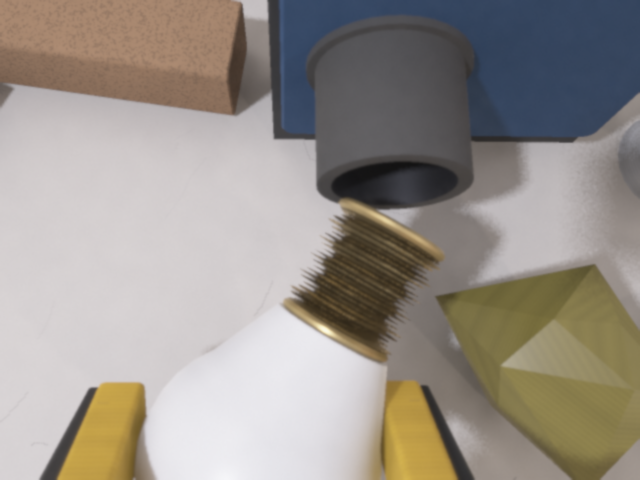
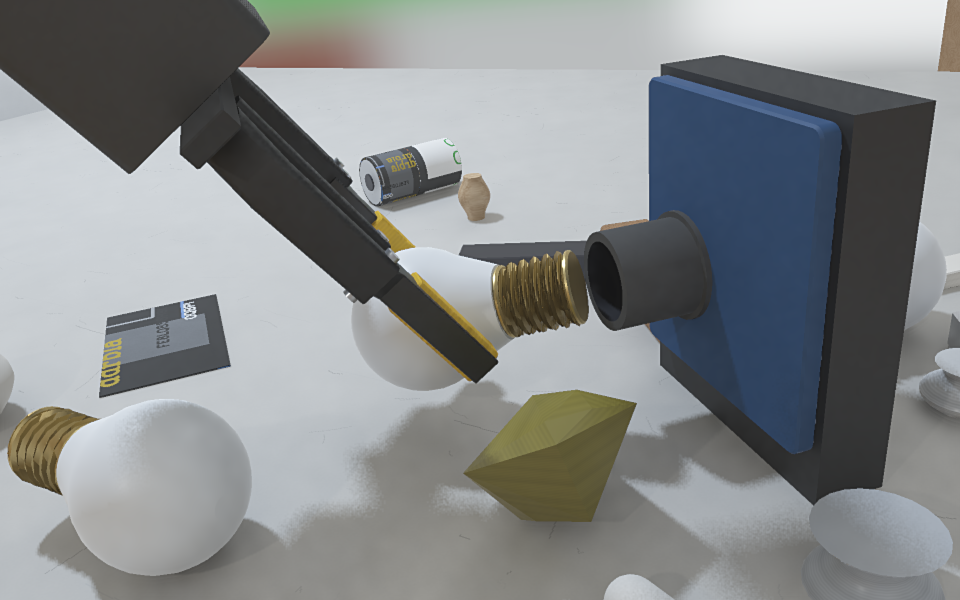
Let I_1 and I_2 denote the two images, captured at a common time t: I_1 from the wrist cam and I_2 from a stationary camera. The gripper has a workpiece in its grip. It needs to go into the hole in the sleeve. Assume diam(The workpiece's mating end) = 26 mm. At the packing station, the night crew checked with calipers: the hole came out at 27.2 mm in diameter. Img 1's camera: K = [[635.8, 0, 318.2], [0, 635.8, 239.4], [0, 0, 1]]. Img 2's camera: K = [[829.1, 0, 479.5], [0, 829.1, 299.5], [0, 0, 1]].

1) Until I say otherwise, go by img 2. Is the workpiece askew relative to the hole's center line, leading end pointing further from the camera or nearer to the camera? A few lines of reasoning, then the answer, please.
If it were straight, the workpiece would be seen about 70° from end-on
It's seen about 103° from end-on
Its back end leans 103 - 70 = 33° further from the camera, so its leading end points nearer to the camera
Answer: Nearer
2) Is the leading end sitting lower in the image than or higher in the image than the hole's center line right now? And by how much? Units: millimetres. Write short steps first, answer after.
Leading end at [578, 286], hole at [604, 281]
Gap along the axis ≈ 9.1 mm
Pushed straight in, it lands at [603, 280]
Its miss has a component of 0.8 px toward the top of the picture
Scale that way ≈ 3.02 px/mm
Offset = 0.8 / 3.02 = 0.3 mm
Answer: 0.3 mm higher
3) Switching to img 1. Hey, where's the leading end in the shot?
[393, 226]
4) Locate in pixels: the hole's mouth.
[394, 185]
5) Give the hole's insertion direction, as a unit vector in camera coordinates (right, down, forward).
[-0.01, -0.96, 0.27]
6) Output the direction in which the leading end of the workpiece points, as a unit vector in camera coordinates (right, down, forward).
[0.50, -0.87, 0.02]
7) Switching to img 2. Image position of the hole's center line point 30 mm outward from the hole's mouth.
[519, 300]
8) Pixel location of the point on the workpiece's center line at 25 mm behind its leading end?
[507, 301]
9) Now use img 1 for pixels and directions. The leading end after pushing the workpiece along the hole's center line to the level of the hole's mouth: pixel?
[392, 185]
